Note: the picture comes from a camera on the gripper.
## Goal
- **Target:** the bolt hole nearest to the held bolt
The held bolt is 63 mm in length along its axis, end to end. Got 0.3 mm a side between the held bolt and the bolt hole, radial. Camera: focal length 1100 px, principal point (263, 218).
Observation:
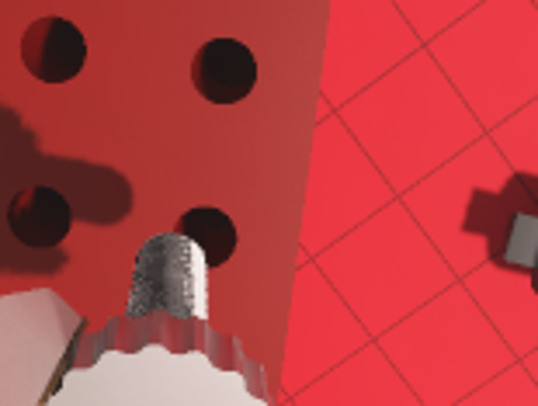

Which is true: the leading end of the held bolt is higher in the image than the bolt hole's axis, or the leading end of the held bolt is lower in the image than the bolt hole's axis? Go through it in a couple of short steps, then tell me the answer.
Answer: Tip at (170, 264), bolt hole at (204, 237)
Gap along the axis ≈ 30.0 mm
Pushed straight in, it lands at (185, 225)
Its miss has a component of 12.5 px up in the image
Scale that way ≈ 5.04 px/mm
Offset = 12.5 / 5.04 = 2.5 mm
=> Higher
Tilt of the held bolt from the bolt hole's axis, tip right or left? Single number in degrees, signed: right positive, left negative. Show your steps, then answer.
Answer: Tip at (170, 264)
30 mm back along its center line: (163, 339)
If it were straight, that would be at (148, 318)
The difference has a component of 14.2 px right
At about 7.12 px/mm, that's 14.2 / 7.12 = 2.0 mm
Its back end leans asin(2.0 / 30) = 4° that way, so its tip points left
=> -4
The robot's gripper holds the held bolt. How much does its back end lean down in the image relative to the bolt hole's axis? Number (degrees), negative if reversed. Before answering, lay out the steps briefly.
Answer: Tip at (170, 264)
30 mm back along its center line: (163, 339)
If it were straight, that would be at (148, 318)
The difference has a component of 21.3 px down in the image
At about 6.82 px/mm, that's 21.3 / 6.82 = 3.1 mm
Its back end leans asin(3.1 / 30) = 6° that way, so its tip points up in the image
=> +6
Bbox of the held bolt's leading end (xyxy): [135, 231, 204, 296]
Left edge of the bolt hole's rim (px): (172, 237)
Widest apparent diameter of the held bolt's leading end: 69 px
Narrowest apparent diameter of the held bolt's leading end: 64 px
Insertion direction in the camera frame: [0.02, -0.21, 0.98]
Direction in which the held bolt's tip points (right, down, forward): [-0.05, -0.31, 0.95]
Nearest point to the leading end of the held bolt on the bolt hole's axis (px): (192, 278)
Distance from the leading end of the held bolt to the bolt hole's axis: 4.5 mm
